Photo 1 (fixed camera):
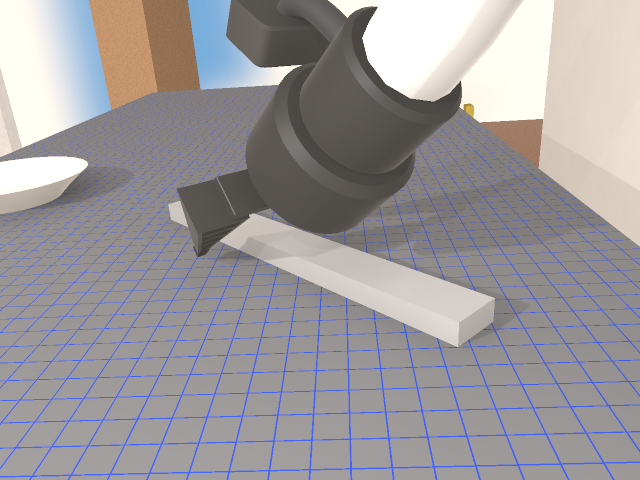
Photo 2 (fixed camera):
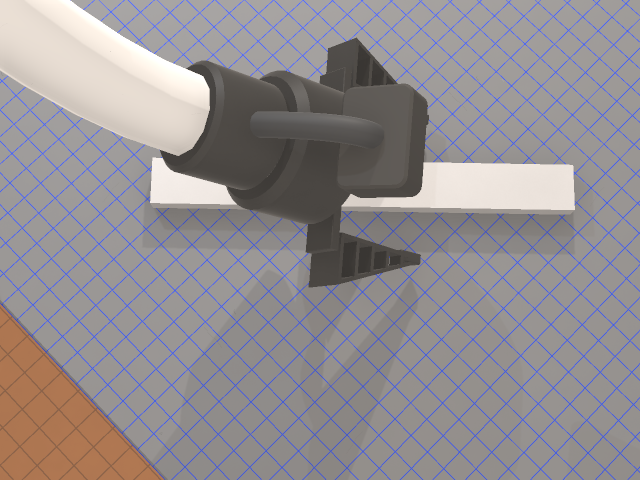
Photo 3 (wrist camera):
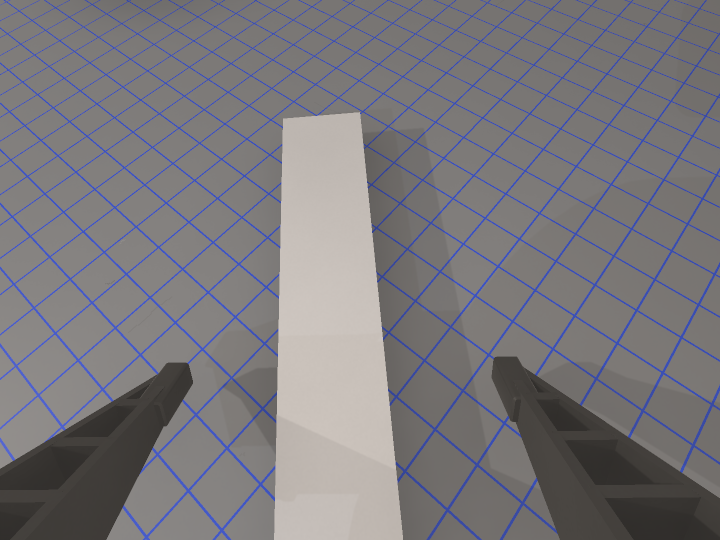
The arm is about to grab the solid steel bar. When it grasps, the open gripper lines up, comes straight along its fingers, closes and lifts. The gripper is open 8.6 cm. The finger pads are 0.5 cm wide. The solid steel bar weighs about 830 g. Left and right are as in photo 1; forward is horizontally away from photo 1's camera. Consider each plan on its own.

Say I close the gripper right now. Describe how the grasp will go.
It swings in the fingers, since they grip too far from its center of mass.

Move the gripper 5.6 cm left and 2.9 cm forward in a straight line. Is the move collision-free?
Yes

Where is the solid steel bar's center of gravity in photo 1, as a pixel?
[292, 249]
